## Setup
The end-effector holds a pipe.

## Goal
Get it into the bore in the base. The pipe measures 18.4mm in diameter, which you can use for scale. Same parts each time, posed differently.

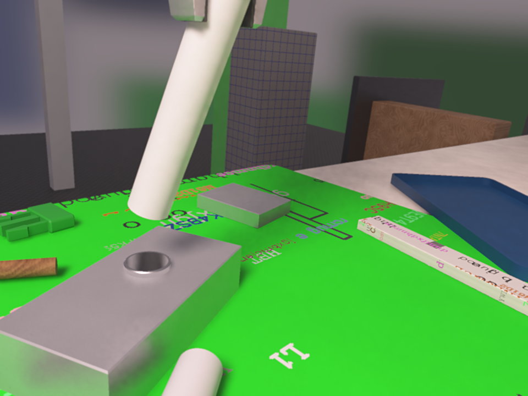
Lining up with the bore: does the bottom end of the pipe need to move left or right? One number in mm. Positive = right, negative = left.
-1
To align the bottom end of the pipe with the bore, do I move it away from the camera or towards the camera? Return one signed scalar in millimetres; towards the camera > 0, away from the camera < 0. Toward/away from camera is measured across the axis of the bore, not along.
-5
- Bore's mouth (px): (147, 261)
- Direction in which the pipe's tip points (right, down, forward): [-0.40, 0.84, 0.37]
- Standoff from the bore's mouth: 29 mm

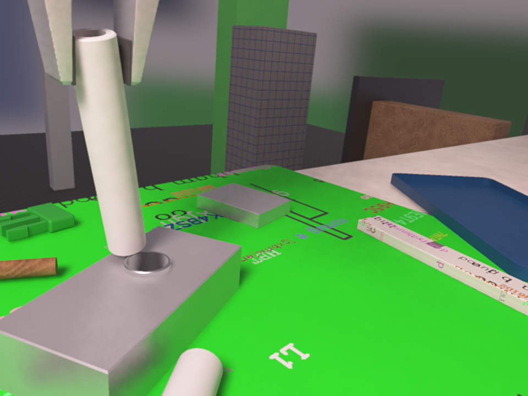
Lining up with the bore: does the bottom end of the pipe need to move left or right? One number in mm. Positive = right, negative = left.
9
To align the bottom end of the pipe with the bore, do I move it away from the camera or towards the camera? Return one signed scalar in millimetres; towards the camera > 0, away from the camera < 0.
15
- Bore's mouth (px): (147, 261)
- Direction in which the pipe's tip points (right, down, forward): [-0.04, 0.83, 0.56]
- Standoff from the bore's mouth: 2 mm

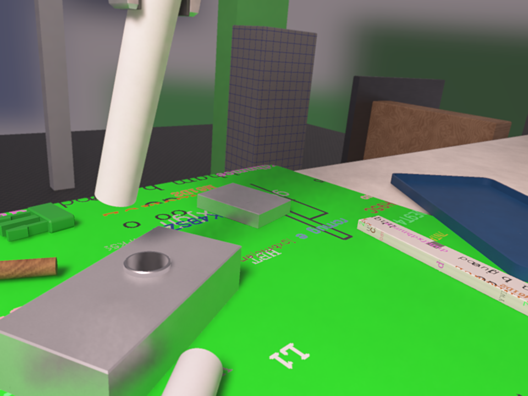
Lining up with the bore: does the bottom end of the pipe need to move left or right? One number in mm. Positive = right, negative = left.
14
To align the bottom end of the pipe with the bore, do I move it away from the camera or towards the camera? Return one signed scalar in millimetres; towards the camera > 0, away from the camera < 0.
10
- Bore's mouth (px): (147, 261)
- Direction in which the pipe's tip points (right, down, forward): [-0.32, 0.85, 0.41]
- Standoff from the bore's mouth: 30 mm

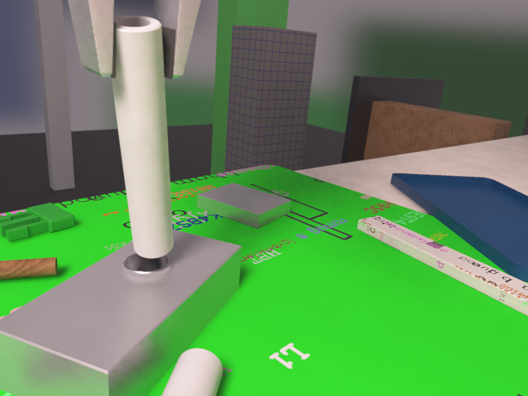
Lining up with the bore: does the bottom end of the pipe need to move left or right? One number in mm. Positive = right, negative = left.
-3
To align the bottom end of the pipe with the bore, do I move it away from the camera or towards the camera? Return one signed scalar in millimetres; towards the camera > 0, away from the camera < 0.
1
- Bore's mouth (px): (147, 261)
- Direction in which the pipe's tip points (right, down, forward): [-0.09, 0.80, 0.60]
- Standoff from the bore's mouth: 8 mm
